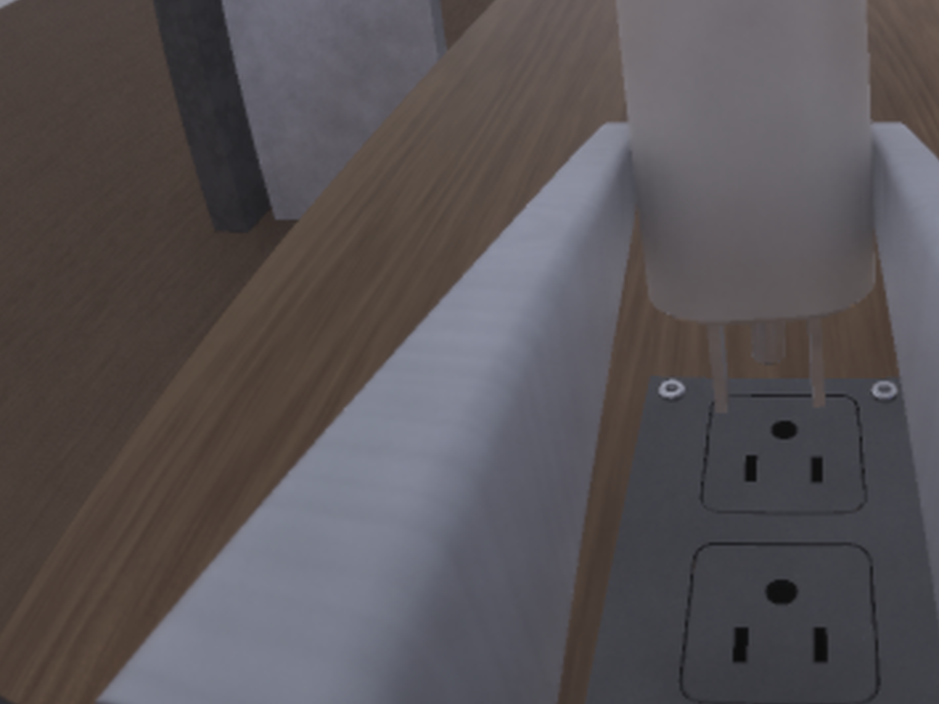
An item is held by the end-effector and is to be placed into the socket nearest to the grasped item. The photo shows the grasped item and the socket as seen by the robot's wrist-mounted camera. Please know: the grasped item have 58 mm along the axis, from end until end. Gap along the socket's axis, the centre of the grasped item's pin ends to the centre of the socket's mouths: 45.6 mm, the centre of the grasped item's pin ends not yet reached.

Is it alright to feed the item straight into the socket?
Not yet. Tilt the item's back end 3° right and 10° to the near side, pivoting on its tip. Turn it 2° clockwise, as seen from its back end. Move the item 1.5 mm right and 10.8 mm to the near side. Then push it straight in.
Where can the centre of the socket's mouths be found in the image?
(781, 619)
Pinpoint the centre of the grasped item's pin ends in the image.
(770, 379)
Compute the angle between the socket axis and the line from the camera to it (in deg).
32°
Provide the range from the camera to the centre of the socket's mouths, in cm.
14.9 cm
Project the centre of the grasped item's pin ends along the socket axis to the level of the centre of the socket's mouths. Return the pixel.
(771, 569)
